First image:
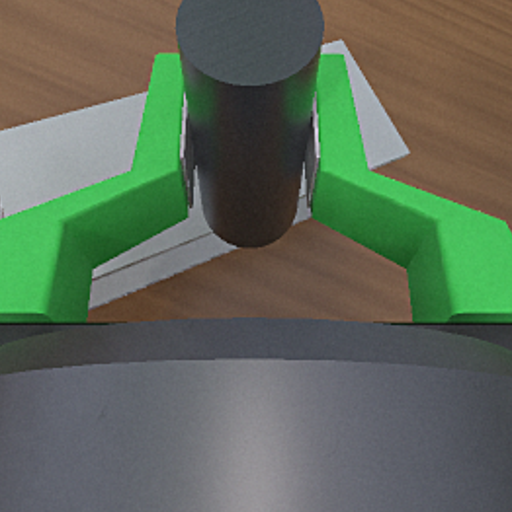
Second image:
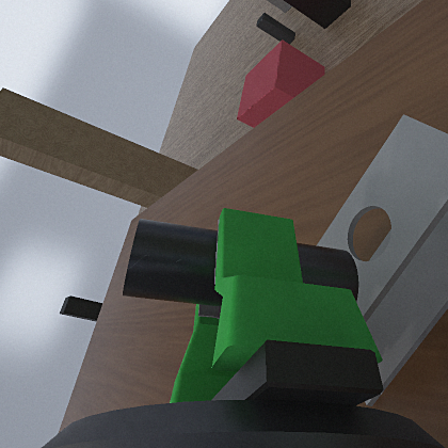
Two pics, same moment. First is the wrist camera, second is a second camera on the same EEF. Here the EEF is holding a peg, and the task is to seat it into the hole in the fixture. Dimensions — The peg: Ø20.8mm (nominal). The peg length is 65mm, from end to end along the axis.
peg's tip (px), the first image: (249, 199)
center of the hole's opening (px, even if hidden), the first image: (240, 139)
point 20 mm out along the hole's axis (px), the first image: (265, 102)
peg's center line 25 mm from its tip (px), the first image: (249, 148)
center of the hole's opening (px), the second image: (368, 232)
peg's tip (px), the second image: (341, 283)
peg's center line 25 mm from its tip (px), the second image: (266, 273)
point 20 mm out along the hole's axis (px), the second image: (328, 215)
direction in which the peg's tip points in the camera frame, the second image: [0.96, 0.20, 0.20]
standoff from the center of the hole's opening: 17 mm
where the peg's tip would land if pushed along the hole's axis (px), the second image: (378, 296)
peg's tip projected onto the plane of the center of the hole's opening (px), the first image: (228, 226)

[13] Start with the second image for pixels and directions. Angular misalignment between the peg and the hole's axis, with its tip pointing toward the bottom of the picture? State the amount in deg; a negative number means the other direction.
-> -11.3

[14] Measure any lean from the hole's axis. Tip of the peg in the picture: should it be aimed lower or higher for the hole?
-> lower

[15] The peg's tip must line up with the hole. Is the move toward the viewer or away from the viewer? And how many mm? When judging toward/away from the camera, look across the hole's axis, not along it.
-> 13 mm away

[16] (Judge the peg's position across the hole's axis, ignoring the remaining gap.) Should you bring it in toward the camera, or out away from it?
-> Out away from it

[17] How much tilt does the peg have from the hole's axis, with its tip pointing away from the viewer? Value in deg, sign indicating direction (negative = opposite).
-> -13.4
